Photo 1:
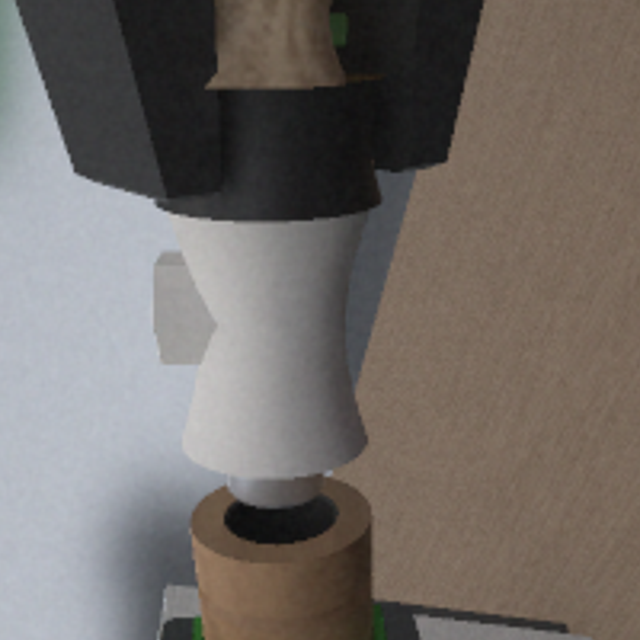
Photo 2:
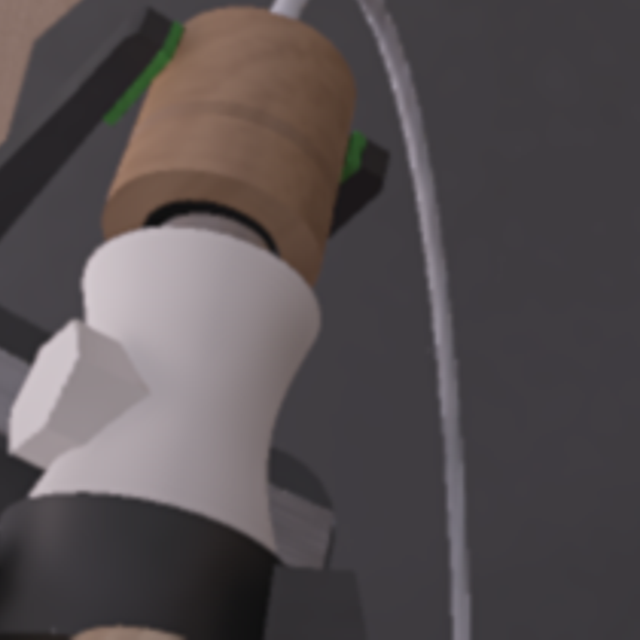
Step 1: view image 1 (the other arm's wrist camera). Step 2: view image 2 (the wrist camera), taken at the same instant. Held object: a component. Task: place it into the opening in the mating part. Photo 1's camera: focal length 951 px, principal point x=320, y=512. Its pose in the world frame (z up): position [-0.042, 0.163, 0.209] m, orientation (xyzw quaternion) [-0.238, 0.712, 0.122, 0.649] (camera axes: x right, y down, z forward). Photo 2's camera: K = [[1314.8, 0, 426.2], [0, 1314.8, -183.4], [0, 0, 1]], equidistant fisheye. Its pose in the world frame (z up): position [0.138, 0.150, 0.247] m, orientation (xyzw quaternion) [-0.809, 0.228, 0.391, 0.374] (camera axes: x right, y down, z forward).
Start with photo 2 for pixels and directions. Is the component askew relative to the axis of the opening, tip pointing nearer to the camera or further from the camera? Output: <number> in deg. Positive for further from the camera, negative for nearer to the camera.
+0.8
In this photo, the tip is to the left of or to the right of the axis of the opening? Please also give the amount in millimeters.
0 mm
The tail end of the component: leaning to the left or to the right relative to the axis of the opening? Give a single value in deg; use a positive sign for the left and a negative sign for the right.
-2.6
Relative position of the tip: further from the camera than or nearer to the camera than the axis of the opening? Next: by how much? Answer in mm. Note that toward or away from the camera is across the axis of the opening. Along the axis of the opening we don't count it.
Nearer, 2 mm
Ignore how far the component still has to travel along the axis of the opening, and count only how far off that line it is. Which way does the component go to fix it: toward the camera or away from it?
Away from the camera, 2 mm.
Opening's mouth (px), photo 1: x=281, y=514
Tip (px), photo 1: x=276, y=486
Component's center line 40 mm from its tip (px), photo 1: x=266, y=97
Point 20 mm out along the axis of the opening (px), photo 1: x=269, y=342
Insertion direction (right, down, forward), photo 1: [0.04, 0.87, 0.50]
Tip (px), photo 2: x=212, y=253
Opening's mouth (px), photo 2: x=210, y=247
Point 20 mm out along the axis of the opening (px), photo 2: x=157, y=430
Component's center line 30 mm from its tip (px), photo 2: x=146, y=554
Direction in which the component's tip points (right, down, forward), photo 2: [0.05, -0.51, 0.86]
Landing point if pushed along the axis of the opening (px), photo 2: x=218, y=234
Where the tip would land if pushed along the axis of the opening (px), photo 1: x=277, y=505
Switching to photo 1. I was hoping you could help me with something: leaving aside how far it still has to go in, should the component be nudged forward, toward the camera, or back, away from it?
forward
